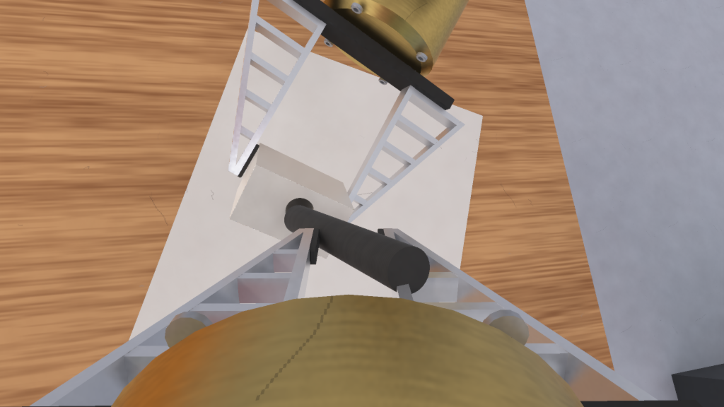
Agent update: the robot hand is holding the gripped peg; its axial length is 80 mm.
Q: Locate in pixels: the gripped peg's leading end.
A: [297, 219]

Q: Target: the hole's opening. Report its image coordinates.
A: [299, 211]

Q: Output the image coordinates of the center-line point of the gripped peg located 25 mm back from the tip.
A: [320, 229]

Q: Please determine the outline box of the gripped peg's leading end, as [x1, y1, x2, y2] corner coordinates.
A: [284, 205, 311, 233]

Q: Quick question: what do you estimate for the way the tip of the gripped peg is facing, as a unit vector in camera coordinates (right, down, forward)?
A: [-0.43, -0.11, 0.90]

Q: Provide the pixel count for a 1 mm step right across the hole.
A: 2.6

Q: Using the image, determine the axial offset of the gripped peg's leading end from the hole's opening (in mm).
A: 4.6

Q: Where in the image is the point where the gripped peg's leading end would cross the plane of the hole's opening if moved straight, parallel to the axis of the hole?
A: [297, 214]

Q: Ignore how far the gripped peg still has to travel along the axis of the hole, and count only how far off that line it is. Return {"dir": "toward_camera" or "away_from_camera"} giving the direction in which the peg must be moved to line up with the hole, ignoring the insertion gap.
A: {"dir": "toward_camera"}

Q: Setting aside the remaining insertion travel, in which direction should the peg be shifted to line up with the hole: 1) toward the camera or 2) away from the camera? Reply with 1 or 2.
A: 1

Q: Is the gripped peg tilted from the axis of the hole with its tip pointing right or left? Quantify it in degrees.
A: 17° left

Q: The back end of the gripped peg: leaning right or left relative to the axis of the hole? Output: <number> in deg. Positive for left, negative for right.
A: -17

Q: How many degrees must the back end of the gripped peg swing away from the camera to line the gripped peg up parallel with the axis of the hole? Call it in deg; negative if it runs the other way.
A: 13

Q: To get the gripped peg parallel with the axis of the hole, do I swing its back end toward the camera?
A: No
